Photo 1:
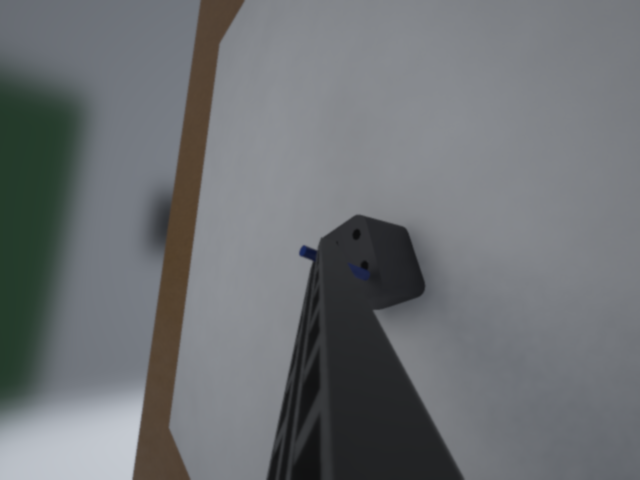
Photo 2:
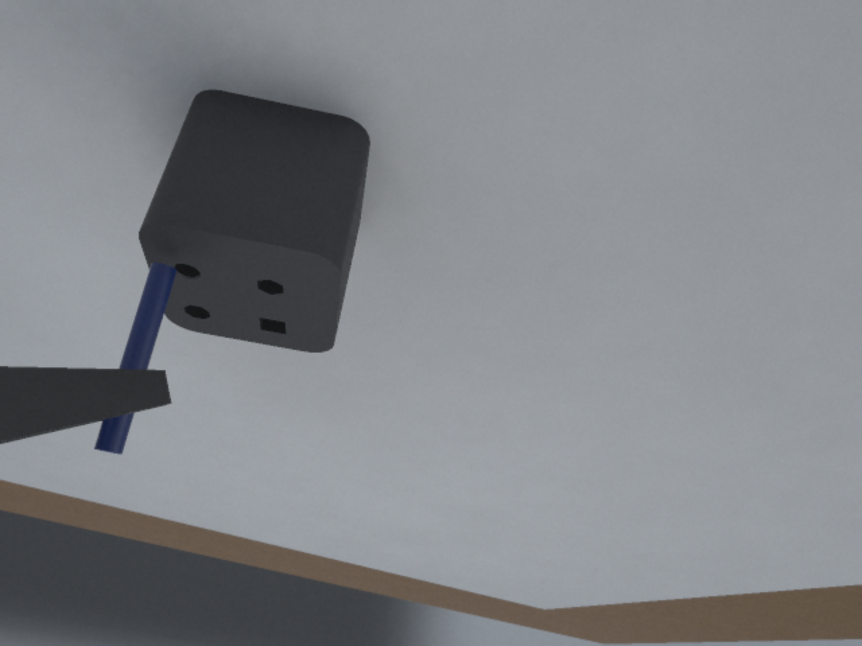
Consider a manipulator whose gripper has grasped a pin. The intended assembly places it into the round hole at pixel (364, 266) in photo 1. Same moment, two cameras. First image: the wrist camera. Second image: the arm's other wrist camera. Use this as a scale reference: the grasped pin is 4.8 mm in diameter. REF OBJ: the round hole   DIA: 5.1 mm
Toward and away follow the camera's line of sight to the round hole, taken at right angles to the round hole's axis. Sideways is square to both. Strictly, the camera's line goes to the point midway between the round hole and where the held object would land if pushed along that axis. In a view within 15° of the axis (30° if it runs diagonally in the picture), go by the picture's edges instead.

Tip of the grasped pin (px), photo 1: (365, 275)
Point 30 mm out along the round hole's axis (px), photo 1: (315, 260)
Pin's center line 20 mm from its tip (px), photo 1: (333, 262)
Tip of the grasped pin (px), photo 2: (164, 267)
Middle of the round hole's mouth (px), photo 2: (186, 271)
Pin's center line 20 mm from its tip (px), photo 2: (134, 366)
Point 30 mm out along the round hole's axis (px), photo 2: (139, 406)
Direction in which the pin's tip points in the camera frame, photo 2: [0.17, -0.94, 0.29]
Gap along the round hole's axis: 3.5 mm
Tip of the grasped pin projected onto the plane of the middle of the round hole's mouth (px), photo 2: (169, 253)
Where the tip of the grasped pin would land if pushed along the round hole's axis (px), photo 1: (370, 275)
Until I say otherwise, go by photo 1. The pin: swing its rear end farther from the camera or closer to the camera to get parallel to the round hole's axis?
Closer
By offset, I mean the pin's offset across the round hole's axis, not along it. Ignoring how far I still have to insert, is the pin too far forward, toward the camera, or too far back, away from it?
It's too far forward.
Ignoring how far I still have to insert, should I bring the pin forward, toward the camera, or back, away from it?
I should bring it back.
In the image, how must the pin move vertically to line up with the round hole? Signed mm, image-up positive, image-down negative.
+4.4 mm
